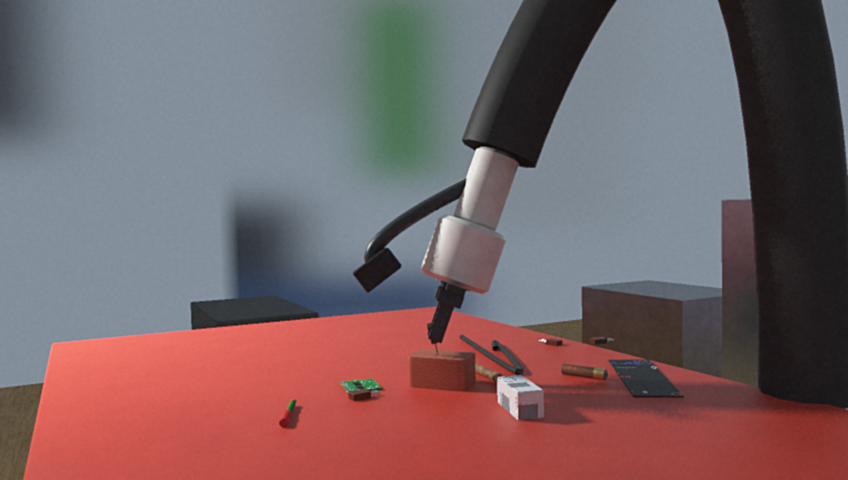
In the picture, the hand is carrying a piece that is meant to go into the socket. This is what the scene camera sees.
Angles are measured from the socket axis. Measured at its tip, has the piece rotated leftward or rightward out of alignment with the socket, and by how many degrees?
Rightward, 13°
